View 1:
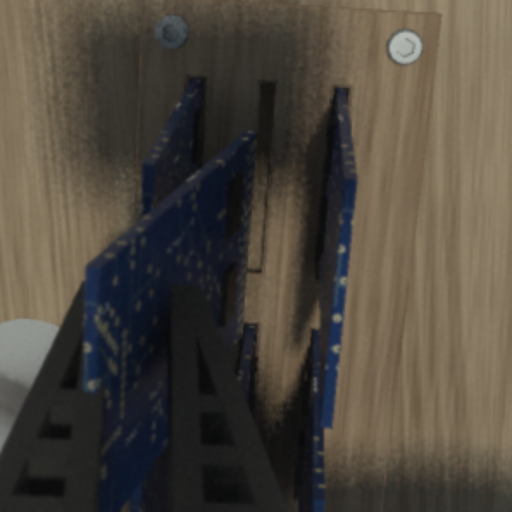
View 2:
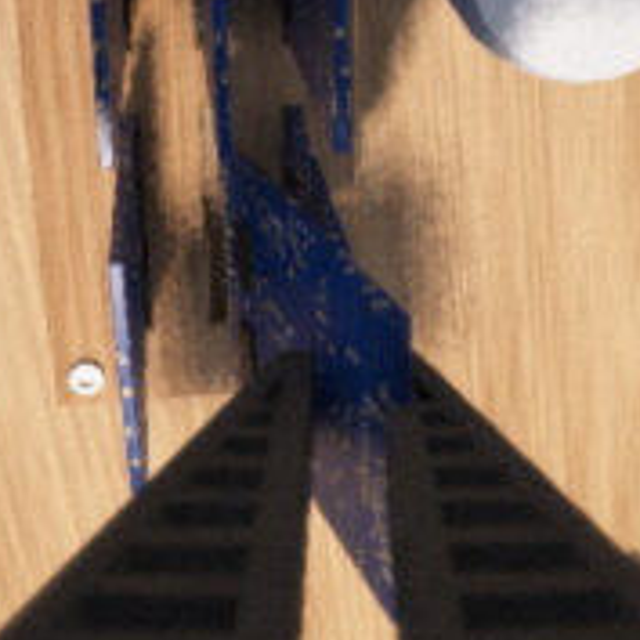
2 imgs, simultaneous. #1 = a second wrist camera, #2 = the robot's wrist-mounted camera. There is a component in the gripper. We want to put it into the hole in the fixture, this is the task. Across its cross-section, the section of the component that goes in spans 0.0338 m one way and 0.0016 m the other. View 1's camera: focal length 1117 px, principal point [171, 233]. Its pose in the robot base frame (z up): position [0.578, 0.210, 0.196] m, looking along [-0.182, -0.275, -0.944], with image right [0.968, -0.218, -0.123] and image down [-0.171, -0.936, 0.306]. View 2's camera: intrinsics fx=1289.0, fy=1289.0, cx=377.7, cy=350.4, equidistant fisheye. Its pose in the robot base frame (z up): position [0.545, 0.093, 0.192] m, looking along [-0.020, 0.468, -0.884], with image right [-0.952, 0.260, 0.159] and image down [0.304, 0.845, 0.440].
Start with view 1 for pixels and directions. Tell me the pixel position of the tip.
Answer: [244, 235]

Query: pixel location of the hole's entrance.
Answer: [261, 181]

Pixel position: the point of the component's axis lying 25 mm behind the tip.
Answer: [196, 290]

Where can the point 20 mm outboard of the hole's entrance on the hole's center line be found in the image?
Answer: [255, 214]

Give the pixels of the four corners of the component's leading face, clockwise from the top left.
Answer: [247, 129], [257, 130], [242, 334], [233, 332]

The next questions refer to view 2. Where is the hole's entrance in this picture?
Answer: [214, 219]

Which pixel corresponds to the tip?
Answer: [230, 258]

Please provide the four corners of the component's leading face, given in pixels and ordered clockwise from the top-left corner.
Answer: [219, 139], [231, 138], [241, 368], [230, 370]

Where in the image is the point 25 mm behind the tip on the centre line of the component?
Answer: [283, 328]

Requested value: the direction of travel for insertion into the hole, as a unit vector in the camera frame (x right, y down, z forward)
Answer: [-0.16, -0.44, 0.88]

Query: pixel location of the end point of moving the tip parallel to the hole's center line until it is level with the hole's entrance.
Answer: [222, 202]

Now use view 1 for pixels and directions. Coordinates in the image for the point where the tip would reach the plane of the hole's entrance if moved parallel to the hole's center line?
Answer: [252, 195]

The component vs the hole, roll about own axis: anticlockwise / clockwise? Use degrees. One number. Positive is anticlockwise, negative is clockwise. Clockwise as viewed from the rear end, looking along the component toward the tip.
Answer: 0

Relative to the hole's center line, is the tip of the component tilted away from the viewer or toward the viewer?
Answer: toward

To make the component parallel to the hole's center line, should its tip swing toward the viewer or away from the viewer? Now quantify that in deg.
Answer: 3 degrees away

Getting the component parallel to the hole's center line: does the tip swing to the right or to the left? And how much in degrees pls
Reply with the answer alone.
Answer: 11 degrees left

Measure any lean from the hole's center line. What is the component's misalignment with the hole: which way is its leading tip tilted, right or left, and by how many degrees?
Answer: Right, 11 degrees

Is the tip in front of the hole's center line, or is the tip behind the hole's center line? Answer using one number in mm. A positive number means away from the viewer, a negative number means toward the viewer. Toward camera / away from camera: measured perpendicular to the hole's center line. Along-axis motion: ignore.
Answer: +2.7

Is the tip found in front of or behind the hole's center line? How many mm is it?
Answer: 2.7 mm behind
